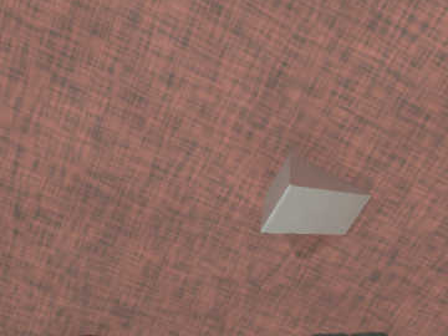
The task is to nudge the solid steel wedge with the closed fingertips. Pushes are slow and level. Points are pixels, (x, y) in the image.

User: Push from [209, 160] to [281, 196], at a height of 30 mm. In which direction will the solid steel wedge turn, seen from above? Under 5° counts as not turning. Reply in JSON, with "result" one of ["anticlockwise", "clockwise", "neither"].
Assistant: {"result": "neither"}
